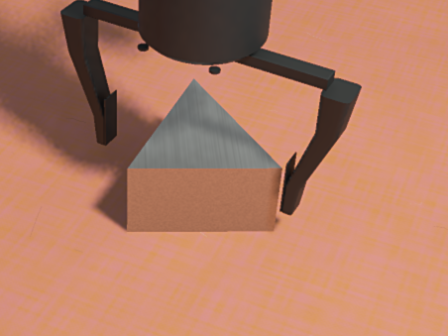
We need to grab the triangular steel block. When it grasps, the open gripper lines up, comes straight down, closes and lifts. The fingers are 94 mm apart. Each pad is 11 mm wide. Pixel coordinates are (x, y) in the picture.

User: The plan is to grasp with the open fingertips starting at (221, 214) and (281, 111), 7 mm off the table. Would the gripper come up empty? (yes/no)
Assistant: yes
